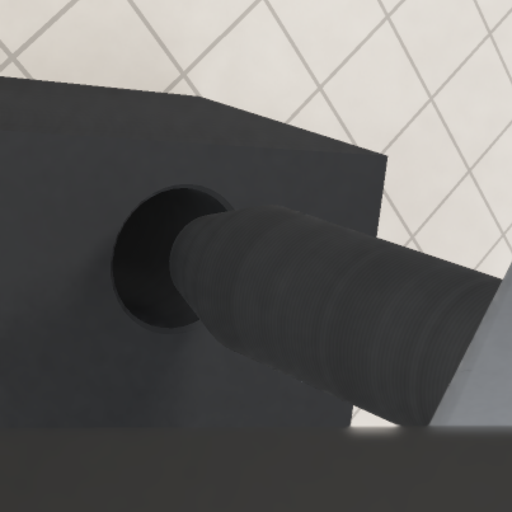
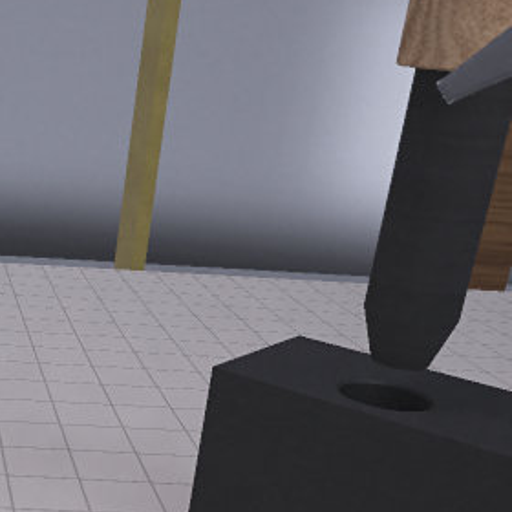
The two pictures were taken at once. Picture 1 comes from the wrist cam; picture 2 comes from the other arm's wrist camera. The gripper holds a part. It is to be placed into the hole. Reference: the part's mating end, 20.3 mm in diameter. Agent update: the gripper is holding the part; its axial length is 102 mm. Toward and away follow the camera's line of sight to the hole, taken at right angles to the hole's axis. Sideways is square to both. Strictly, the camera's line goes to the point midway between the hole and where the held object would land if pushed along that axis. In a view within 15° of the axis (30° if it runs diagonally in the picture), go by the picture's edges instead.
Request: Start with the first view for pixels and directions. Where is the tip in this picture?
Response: (209, 259)
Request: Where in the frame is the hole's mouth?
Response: (181, 260)
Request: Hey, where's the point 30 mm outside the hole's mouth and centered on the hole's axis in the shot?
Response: (316, 320)
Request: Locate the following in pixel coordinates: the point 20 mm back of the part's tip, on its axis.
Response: (301, 295)
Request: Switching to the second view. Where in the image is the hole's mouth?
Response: (384, 394)
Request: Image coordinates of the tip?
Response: (399, 361)
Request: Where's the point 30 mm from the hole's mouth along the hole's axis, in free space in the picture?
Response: (412, 273)
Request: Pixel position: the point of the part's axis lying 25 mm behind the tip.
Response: (423, 257)
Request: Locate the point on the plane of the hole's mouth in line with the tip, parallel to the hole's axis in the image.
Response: (390, 400)
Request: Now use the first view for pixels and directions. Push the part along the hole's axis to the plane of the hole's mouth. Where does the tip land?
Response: (168, 241)
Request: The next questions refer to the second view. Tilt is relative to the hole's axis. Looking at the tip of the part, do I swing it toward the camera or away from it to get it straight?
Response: Toward
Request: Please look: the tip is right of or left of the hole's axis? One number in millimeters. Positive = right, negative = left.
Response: 1.4
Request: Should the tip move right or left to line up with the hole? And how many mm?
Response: 1.4 mm left
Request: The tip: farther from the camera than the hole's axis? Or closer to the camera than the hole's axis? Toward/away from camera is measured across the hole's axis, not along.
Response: closer
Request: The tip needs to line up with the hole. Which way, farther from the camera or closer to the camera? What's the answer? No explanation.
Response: farther
